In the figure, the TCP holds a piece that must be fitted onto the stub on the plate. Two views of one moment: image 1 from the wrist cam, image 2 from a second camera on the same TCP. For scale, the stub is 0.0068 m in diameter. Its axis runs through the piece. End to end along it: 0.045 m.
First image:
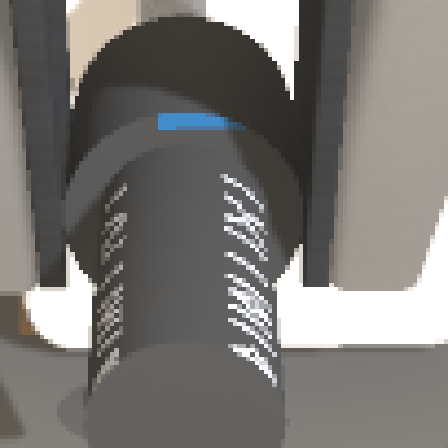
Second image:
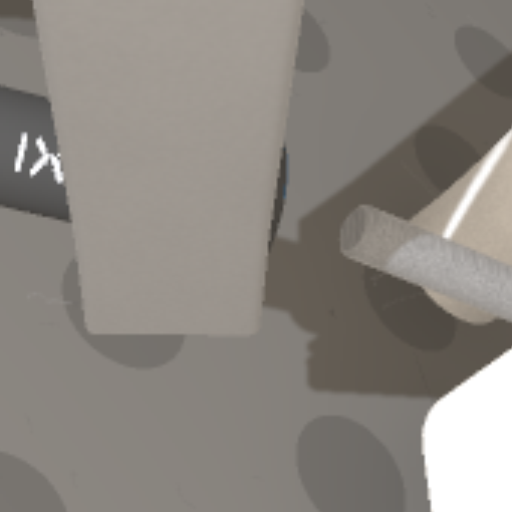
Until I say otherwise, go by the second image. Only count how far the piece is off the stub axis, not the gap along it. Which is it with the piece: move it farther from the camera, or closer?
Move it closer to the camera, 1.2 mm.
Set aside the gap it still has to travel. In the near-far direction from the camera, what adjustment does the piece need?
Move it nearer the camera.
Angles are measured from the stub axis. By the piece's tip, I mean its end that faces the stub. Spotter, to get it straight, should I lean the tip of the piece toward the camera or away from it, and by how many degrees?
Away from the camera, 8°
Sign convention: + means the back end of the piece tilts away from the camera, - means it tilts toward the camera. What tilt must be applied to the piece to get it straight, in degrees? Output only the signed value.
-8
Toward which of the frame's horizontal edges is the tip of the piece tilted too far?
Toward the top edge
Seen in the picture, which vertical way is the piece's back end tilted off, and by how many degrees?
Down, 8°
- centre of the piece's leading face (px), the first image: (183, 114)
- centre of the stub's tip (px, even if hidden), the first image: (174, 53)
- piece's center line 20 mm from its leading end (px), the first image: (184, 232)
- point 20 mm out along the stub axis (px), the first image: (177, 111)
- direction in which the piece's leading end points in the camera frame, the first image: [-0.03, -0.55, 0.84]
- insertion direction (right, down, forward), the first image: [-0.04, -0.38, 0.93]
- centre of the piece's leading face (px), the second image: (257, 209)
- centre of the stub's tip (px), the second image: (352, 229)
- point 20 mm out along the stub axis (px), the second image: (213, 172)
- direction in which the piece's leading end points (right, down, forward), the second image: [0.93, 0.21, 0.29]
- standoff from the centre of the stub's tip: 12.4 mm
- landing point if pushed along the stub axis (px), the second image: (341, 243)
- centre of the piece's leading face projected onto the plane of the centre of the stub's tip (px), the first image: (181, 78)
